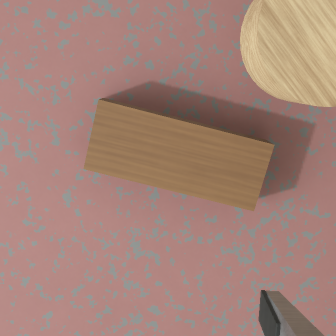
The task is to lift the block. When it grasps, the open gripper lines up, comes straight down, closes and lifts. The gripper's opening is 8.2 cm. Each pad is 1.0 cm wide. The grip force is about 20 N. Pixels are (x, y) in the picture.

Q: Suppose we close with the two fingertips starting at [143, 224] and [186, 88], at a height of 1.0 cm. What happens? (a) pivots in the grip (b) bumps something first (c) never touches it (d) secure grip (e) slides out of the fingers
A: d
